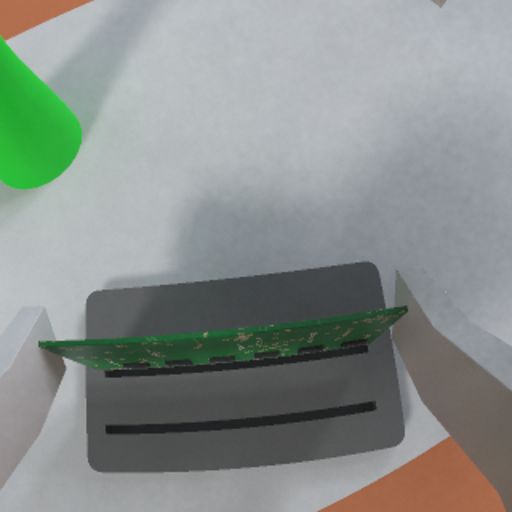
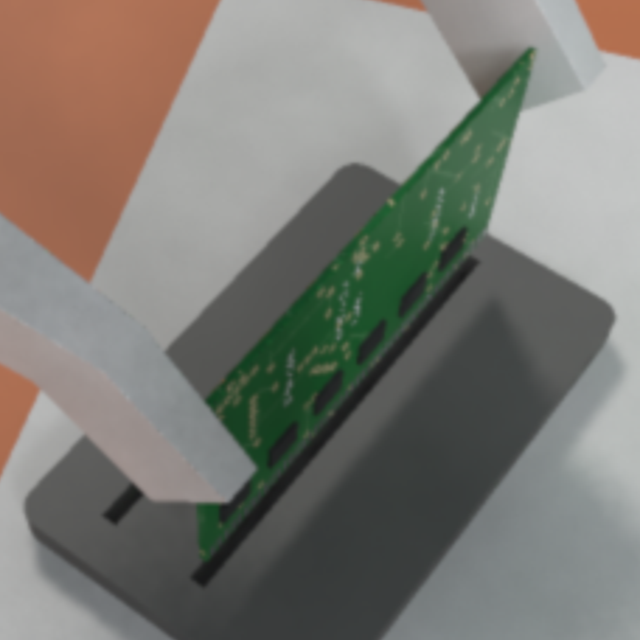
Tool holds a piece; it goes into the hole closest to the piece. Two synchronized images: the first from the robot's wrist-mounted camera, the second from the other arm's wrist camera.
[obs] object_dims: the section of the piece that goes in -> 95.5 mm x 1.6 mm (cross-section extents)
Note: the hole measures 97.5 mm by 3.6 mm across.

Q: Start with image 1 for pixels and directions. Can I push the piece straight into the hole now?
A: Yes. It's lined up and straight, so push it straight in.
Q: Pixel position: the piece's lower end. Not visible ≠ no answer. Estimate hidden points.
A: (232, 359)
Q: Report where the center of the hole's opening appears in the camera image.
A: (234, 364)
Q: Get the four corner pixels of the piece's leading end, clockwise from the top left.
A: (104, 366), (361, 341), (362, 345), (104, 370)
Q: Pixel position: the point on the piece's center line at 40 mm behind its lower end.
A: (221, 340)
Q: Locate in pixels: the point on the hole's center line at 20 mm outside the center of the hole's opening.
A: (230, 357)
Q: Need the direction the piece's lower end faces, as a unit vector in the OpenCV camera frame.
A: [0.13, 0.46, 0.88]
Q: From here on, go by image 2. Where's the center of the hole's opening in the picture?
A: (345, 408)
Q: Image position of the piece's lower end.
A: (352, 385)
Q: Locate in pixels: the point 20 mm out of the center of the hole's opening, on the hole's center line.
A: (354, 351)
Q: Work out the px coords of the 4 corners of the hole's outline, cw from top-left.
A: (465, 255), (479, 263), (206, 586), (191, 575)
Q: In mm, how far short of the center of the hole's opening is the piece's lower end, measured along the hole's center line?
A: 8.8 mm
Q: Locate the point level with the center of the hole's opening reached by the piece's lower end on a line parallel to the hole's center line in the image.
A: (349, 408)
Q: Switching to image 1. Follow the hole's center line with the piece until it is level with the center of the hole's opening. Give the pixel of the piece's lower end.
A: (233, 363)
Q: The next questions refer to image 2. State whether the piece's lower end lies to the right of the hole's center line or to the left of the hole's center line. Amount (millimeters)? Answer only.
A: Right, 0.7 mm
